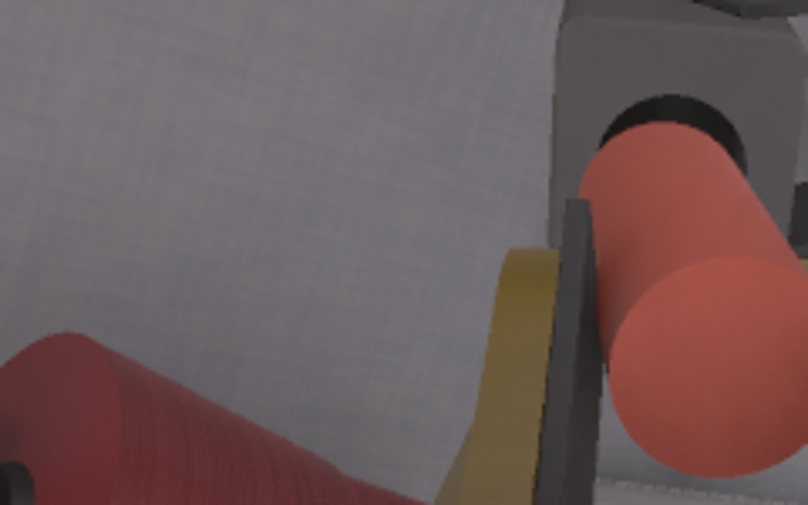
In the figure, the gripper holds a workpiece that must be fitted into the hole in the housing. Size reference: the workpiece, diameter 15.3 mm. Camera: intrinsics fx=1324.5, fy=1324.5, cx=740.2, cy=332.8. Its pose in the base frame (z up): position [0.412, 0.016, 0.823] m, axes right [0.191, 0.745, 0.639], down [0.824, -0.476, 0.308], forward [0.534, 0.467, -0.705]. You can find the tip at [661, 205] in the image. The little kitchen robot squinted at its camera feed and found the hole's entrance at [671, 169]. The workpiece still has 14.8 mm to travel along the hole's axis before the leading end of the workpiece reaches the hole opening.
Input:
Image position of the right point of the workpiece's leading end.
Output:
[743, 195]
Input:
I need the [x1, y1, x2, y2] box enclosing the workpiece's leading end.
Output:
[578, 122, 743, 283]
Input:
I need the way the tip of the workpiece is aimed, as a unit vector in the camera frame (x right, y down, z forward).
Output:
[-0.16, -0.36, 0.92]
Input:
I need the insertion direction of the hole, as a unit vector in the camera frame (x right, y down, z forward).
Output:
[-0.08, -0.40, 0.91]
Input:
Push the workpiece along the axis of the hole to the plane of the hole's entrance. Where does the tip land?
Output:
[657, 159]
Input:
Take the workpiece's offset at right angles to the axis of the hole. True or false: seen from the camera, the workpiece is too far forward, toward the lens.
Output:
True
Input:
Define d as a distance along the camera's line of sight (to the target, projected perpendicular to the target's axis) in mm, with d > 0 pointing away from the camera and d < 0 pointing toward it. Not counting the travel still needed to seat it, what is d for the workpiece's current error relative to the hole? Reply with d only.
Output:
-1.2
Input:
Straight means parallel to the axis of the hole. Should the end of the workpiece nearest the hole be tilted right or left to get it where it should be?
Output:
right
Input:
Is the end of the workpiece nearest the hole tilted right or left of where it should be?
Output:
left
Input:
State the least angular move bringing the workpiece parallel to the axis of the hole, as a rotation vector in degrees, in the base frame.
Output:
[5, 1, 2]
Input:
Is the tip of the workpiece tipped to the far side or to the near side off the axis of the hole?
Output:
Far side
